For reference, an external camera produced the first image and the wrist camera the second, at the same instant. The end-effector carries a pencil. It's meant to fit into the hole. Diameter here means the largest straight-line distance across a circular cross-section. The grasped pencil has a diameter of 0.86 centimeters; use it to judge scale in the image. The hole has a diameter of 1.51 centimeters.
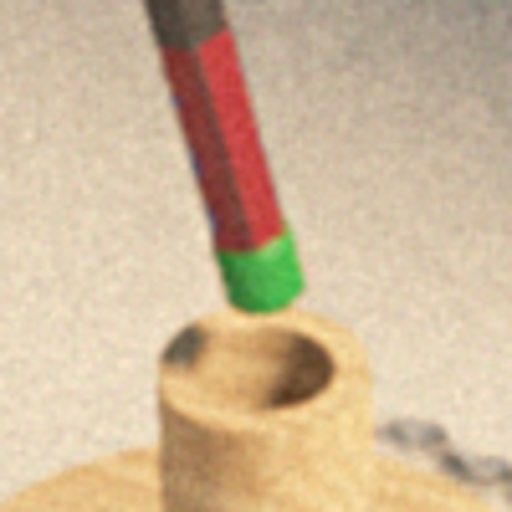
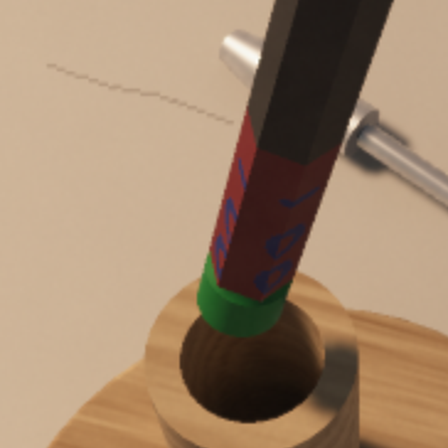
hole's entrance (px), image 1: (263, 367)
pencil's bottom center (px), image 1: (268, 297)
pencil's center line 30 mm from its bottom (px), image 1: (199, 59)
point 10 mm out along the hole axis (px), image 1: (262, 288)
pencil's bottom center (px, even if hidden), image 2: (239, 304)
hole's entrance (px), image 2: (252, 357)
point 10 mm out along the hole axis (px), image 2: (246, 321)
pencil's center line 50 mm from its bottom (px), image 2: (329, 12)
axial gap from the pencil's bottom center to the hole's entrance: 10.2 mm
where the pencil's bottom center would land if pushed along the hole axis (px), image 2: (245, 341)
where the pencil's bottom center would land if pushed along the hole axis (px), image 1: (269, 379)
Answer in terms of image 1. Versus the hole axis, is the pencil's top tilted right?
no
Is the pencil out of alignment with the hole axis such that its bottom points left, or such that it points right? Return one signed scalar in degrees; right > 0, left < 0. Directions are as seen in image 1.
+12.1
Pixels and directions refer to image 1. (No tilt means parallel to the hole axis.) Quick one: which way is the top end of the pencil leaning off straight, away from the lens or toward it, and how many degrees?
Toward the lens, 3.0°
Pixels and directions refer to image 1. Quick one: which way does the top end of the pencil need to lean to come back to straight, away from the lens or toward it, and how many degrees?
Away from the lens, 3.0°
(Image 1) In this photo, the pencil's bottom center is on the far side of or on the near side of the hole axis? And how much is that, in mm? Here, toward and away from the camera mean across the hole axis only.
near side, 1.9 mm
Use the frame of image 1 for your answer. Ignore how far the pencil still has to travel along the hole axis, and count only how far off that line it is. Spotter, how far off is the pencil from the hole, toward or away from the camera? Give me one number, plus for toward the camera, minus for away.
+1.9 mm
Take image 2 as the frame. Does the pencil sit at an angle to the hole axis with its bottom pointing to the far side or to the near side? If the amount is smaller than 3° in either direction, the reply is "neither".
neither
